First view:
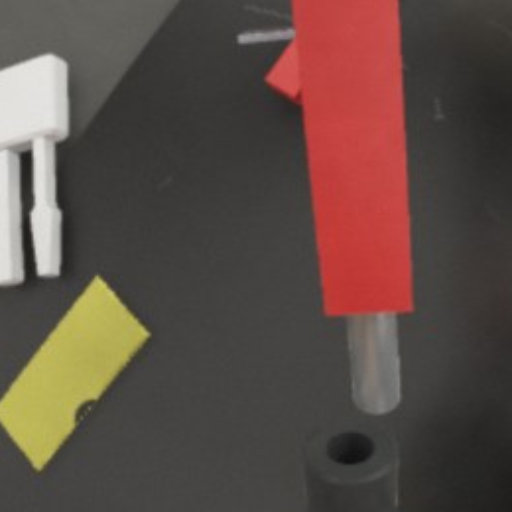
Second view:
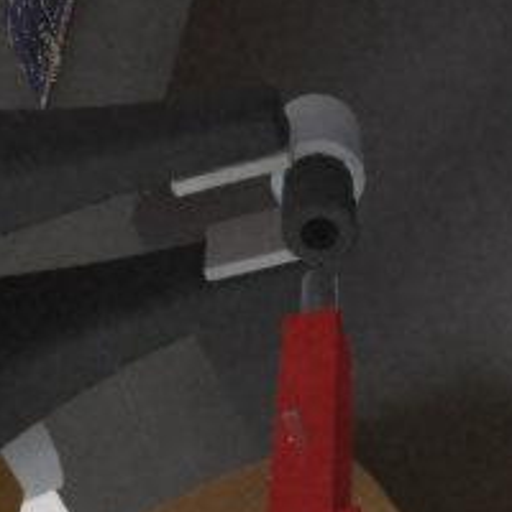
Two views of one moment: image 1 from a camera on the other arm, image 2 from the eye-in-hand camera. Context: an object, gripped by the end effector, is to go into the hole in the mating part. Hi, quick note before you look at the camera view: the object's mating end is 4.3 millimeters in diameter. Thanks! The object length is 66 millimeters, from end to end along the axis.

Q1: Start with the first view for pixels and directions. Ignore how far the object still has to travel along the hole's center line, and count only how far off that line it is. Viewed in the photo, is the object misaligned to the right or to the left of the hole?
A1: Right
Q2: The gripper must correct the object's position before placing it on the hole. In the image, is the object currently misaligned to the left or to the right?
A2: To the right
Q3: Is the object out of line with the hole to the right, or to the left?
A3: right
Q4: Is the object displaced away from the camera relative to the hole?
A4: No
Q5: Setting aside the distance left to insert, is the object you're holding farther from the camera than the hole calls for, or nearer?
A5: Nearer
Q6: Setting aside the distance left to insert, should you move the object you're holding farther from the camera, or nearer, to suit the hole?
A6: Farther
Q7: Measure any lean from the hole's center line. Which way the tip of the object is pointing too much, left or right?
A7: It points too much to the right.
